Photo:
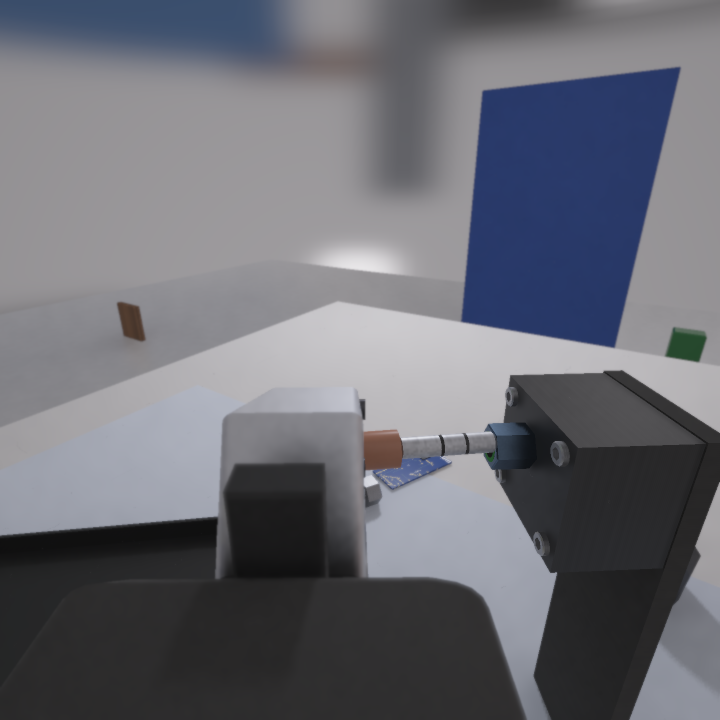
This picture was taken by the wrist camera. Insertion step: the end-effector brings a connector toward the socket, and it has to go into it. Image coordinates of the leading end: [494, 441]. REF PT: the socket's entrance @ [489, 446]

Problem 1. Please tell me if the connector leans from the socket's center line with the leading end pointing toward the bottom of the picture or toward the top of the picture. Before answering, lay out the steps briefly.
Leading end at [494, 441]
30 mm back along its center line: [397, 448]
If it were straight, that would be at [396, 444]
The difference has a component of 3.9 px toward the bottom of the picture
At about 3.39 px/mm, that's 3.9 / 3.39 = 1.2 mm
Its tail end leans asin(1.2 / 30) = 2° that way, so its leading end points toward the top of the picture
=> Up

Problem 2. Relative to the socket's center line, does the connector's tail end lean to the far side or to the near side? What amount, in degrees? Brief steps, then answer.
Leading end at [494, 441]
30 mm back along its center line: [397, 448]
If it were straight, that would be at [396, 444]
The difference has a component of 0.7 px to the near side
At about 0.46 px/mm, that's 0.7 / 0.46 = 1.5 mm
Its tail end leans asin(1.5 / 30) = 3° that way, so its leading end points to the far side
=> Near side, 3°

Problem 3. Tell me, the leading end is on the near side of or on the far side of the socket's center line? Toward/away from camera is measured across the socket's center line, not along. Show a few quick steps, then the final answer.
Leading end at [494, 441], socket at [489, 446]
Gap along the axis ≈ 0.3 mm
Pushed straight in, it lands at [495, 441]
Its miss has a component of 6.4 px to the near side
Scale that way ≈ 1.13 px/mm
Offset = 6.4 / 1.13 = 5.7 mm
=> Near side

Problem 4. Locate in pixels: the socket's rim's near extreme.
[493, 446]

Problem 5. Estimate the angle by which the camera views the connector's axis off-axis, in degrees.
67°

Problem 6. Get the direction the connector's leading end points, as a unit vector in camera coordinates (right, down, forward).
[0.99, -0.05, 0.10]

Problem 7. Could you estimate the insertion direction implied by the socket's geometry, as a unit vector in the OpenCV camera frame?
[1.00, -0.02, 0.03]
